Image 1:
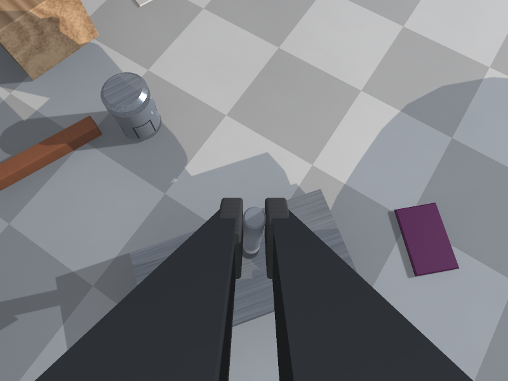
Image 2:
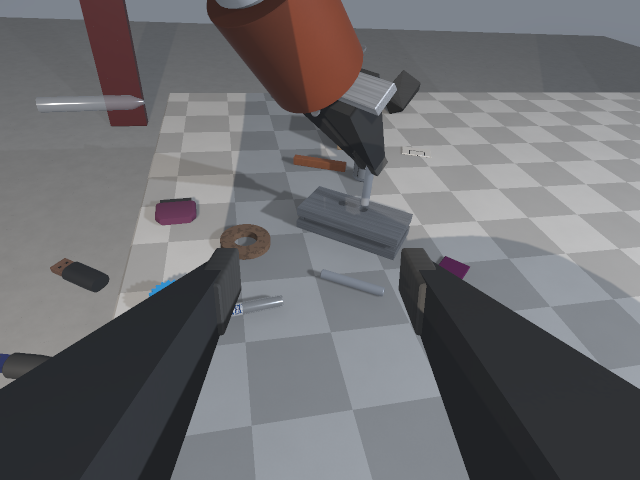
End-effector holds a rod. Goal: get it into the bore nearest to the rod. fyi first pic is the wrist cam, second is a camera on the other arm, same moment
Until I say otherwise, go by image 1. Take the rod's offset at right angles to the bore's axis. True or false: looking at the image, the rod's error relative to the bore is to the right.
True

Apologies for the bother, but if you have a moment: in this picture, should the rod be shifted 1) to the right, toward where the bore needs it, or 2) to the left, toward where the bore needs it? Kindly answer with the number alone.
2

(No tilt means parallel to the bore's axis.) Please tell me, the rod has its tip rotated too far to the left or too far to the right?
Too far to the left.

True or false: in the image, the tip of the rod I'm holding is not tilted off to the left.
False

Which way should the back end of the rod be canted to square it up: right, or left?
It should be canted left.

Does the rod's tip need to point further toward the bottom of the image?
Yes

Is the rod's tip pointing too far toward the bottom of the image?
No

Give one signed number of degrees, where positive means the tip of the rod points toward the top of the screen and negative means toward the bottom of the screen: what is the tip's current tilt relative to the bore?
2
